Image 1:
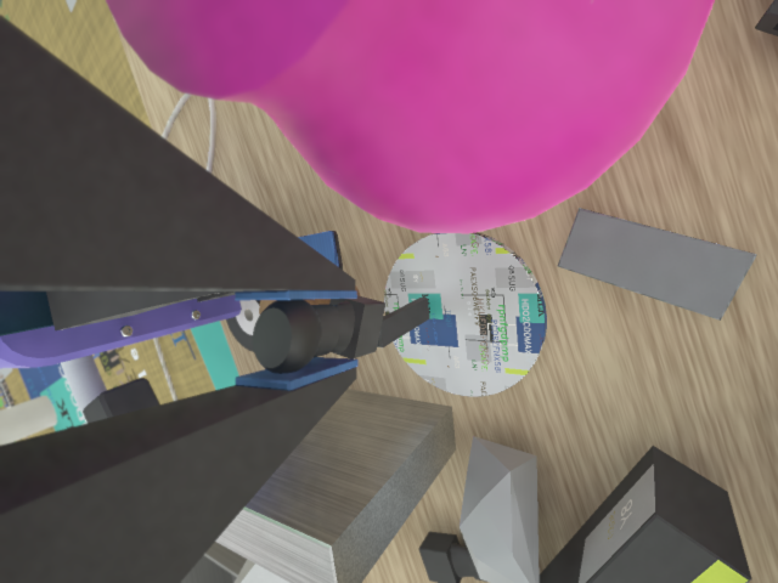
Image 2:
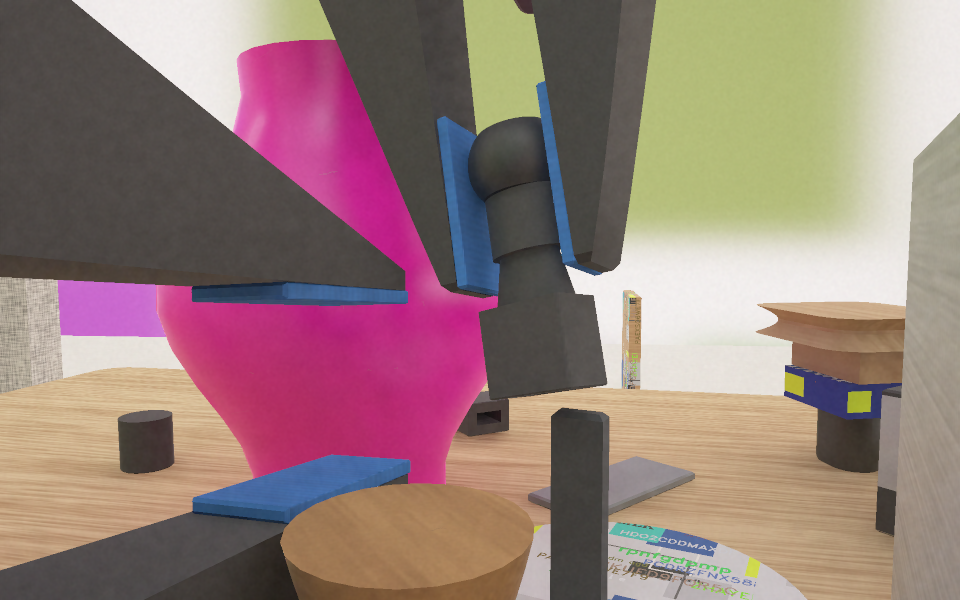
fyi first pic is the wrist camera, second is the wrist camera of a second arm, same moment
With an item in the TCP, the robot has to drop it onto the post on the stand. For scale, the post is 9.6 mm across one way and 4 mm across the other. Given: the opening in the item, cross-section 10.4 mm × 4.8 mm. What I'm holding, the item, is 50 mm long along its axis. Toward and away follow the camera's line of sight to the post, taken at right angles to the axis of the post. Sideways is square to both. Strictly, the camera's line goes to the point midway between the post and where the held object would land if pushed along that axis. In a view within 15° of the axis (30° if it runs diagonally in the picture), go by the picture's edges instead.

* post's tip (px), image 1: [375, 335]
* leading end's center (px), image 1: [365, 323]
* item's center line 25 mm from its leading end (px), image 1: [327, 329]
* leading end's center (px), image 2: [548, 393]
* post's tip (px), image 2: [580, 410]
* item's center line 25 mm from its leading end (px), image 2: [529, 259]
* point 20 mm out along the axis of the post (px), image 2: [581, 299]
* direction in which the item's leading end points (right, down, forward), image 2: [0.13, 0.98, -0.16]
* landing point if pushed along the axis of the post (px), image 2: [548, 409]
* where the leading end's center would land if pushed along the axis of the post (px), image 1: [370, 321]
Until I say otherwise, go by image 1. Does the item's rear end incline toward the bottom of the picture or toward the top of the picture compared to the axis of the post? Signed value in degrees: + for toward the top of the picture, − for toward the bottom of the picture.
8
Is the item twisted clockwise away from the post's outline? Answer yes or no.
Yes
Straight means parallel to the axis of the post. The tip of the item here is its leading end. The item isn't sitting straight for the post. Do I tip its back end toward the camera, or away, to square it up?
Away
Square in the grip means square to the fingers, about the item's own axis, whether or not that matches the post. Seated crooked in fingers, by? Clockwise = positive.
+13°
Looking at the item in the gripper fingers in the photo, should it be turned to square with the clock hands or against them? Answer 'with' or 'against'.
against
